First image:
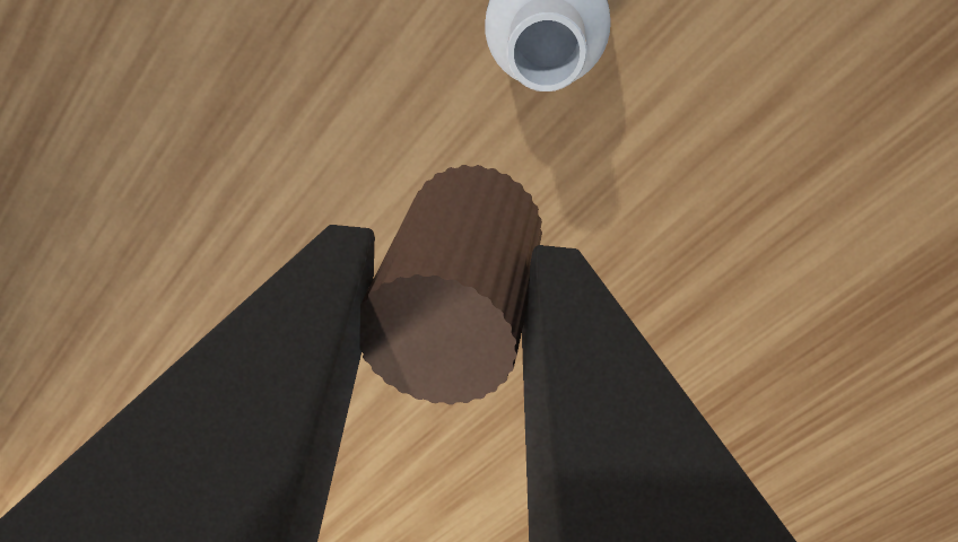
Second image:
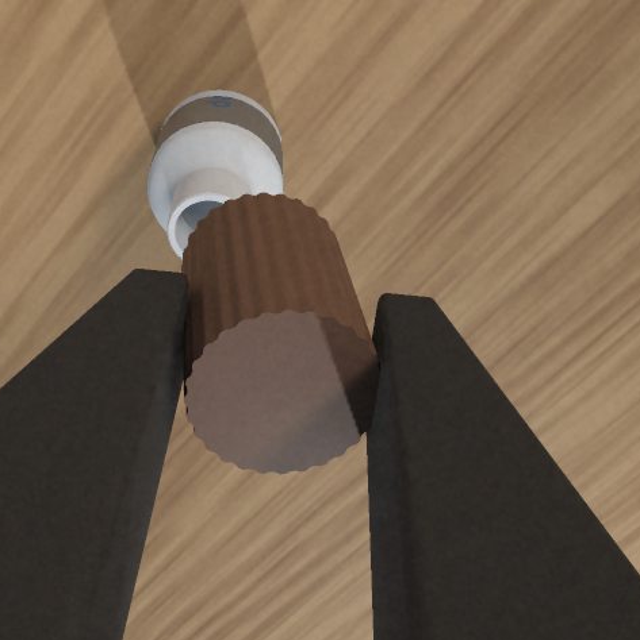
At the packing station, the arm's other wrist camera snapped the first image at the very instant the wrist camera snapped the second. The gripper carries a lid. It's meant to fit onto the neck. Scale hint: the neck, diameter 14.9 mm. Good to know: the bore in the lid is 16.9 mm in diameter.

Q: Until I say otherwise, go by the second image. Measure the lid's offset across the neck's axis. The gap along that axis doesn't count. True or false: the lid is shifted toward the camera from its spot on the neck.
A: True
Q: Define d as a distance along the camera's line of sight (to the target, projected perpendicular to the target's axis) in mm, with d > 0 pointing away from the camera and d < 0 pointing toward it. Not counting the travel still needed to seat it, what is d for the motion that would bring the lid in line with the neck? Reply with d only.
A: 15.7
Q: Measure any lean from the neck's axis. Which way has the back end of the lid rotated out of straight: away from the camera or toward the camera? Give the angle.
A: Toward the camera, 2°
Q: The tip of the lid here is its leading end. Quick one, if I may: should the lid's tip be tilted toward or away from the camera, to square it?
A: Toward
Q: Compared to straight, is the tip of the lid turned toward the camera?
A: No
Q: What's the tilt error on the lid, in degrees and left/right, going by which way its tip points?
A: 5° left
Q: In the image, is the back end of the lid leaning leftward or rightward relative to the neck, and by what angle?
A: Rightward, 5°
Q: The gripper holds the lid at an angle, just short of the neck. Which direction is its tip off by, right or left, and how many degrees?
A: Left, 5 degrees
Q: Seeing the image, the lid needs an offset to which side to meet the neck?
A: The left
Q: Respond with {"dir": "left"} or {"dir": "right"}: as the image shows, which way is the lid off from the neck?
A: {"dir": "right"}
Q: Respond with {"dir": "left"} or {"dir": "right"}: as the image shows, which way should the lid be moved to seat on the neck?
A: {"dir": "left"}
